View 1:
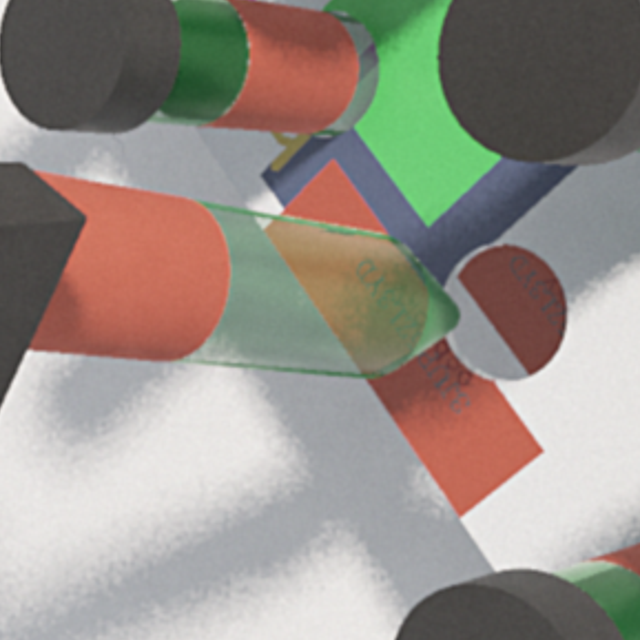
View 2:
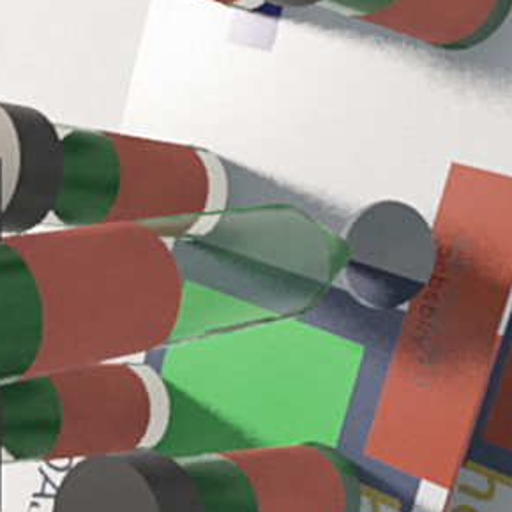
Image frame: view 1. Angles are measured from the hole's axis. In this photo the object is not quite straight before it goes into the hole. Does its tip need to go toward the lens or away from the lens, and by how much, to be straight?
Away from the lens, 5°
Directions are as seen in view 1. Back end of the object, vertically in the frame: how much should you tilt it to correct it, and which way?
7°, down
